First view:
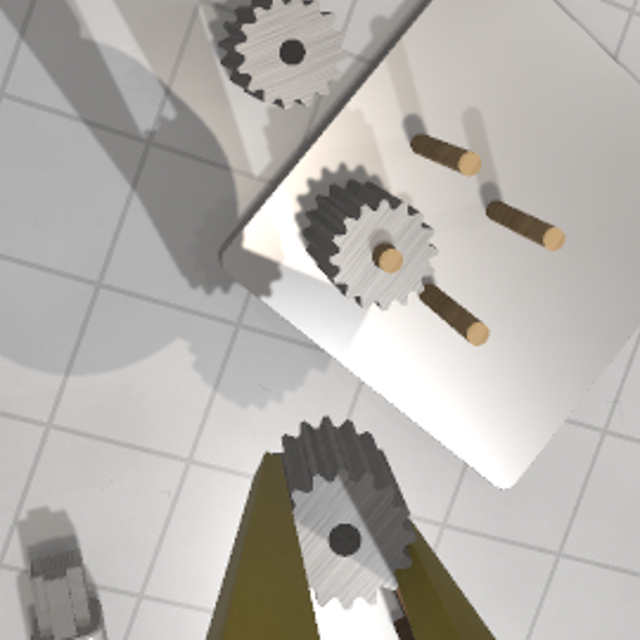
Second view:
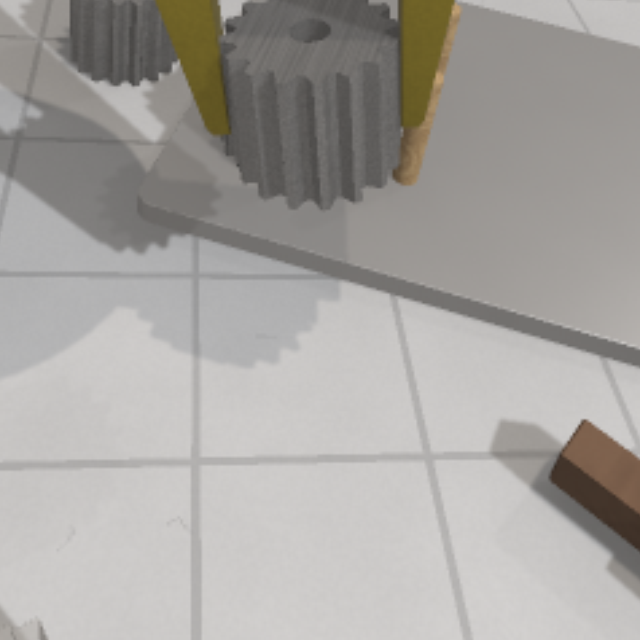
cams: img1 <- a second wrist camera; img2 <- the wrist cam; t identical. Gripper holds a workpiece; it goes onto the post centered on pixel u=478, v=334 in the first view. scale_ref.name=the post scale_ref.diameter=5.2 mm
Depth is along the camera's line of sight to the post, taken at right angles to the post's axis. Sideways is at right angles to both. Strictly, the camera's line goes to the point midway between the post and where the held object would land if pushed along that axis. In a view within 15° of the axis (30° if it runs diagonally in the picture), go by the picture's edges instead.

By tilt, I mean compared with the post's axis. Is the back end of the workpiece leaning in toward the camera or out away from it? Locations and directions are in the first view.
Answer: toward
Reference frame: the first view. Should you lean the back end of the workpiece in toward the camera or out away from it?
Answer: away
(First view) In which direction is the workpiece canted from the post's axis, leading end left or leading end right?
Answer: right
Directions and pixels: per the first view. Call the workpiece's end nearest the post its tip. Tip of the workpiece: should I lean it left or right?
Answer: Left.
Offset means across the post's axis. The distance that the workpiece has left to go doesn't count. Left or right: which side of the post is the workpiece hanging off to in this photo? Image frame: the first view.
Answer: left
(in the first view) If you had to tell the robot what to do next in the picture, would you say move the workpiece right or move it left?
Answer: I'd say move it right.
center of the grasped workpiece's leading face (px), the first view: [328, 477]
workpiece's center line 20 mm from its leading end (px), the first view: [343, 534]
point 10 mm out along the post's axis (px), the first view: [501, 353]
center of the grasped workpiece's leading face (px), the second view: [317, 152]
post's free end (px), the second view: [430, 76]
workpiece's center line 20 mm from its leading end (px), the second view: [310, 41]
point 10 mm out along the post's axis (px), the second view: [441, 32]
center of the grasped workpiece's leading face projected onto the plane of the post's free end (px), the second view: [308, 200]
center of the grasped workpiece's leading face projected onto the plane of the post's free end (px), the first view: [314, 451]
